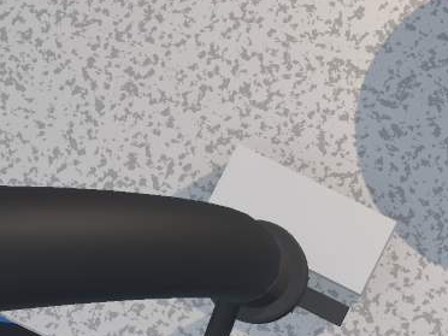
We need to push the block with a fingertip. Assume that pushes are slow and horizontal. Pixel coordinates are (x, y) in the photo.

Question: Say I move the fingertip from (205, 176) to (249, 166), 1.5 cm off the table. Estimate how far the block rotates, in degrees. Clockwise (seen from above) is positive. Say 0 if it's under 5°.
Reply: 12
